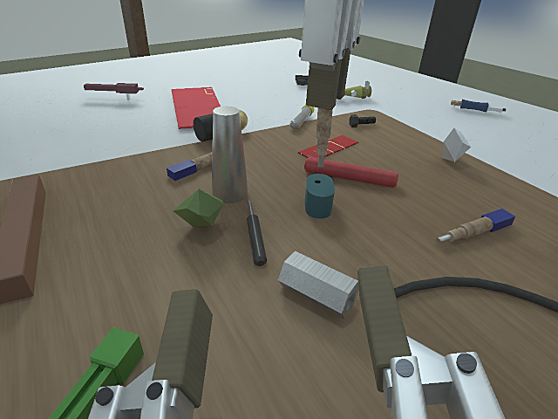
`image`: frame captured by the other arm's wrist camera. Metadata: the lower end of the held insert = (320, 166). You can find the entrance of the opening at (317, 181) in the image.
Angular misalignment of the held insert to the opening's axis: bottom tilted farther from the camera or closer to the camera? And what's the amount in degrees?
3 deg closer

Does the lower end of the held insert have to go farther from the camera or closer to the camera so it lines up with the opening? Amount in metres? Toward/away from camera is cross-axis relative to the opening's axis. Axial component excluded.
0.002 m farther

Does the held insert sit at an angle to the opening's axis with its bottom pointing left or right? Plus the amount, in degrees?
2 deg right

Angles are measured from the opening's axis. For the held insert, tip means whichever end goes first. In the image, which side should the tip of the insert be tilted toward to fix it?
Left

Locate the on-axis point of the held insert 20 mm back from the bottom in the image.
(322, 140)

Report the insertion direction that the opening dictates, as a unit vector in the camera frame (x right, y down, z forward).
[-0.03, 0.82, 0.57]

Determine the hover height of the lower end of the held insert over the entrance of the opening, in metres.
0.014

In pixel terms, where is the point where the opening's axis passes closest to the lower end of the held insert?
(319, 164)

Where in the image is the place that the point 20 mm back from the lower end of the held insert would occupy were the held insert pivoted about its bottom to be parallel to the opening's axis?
(323, 140)
